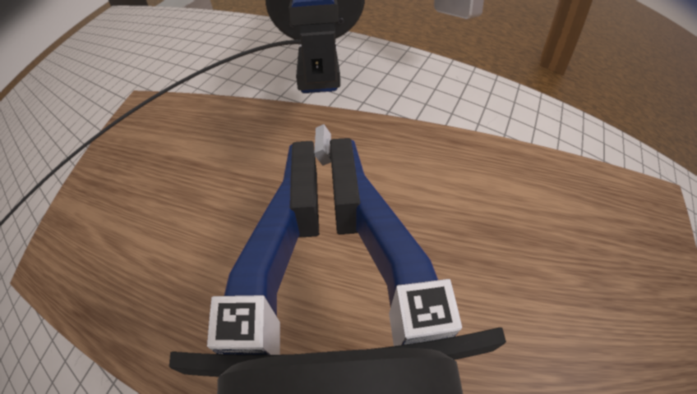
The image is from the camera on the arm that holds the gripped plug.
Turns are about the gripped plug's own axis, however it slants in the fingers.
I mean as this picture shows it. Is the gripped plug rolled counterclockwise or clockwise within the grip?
Counterclockwise
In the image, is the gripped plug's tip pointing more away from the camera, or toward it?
Away
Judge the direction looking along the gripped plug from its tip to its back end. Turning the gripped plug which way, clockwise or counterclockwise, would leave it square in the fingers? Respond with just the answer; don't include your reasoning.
Counterclockwise
